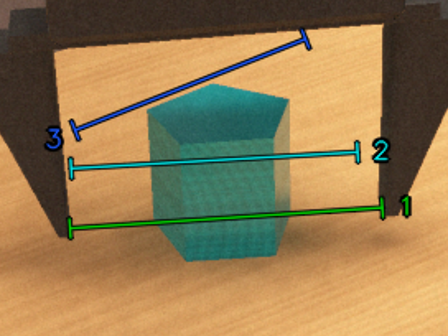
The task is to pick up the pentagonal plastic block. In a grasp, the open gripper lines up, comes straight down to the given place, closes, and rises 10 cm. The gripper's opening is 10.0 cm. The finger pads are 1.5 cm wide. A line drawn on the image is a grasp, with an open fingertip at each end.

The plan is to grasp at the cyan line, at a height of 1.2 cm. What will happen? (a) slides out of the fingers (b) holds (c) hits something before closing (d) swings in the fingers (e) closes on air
a
